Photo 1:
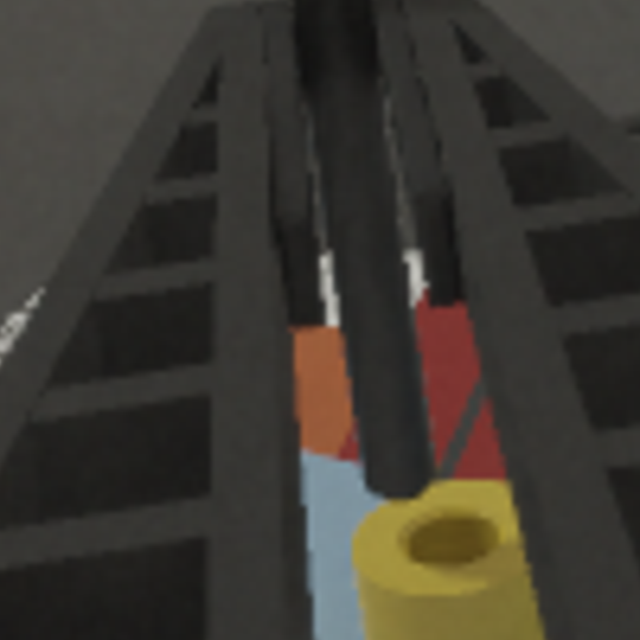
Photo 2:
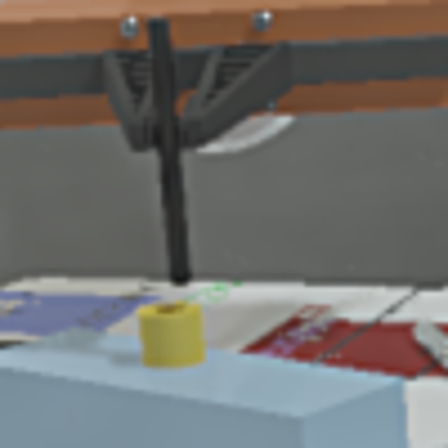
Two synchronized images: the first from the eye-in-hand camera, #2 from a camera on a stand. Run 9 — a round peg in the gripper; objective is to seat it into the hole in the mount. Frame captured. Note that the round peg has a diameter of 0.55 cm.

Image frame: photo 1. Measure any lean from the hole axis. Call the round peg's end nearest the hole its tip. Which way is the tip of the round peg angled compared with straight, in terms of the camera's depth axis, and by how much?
Away from the camera, 3°

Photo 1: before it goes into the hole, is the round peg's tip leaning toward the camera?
no

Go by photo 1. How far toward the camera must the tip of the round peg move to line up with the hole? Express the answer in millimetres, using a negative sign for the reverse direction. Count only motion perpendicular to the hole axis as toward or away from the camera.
-1.3
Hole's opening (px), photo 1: (451, 535)
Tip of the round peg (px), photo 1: (402, 488)
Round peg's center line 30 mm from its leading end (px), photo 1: (346, 111)
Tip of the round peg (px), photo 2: (181, 285)
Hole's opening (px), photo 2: (169, 308)
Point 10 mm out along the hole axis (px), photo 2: (165, 266)
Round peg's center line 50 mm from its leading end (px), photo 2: (161, 66)
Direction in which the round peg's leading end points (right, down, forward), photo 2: [0.05, 0.95, 0.30]
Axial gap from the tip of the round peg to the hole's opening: 5.1 mm
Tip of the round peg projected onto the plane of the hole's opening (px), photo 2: (183, 307)
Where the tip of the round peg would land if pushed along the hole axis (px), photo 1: (412, 551)
